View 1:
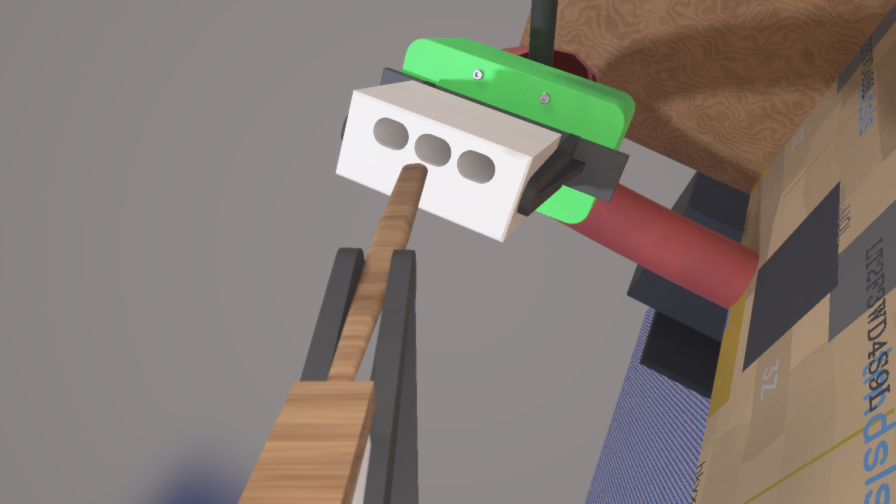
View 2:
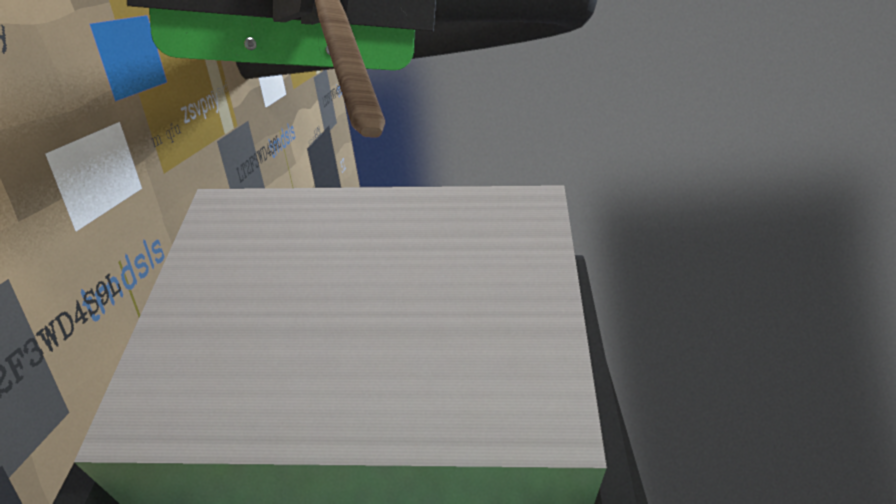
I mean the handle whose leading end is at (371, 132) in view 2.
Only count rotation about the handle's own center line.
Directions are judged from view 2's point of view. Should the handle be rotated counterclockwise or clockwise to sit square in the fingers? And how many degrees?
3° counterclockwise
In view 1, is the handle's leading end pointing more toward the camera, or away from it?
away
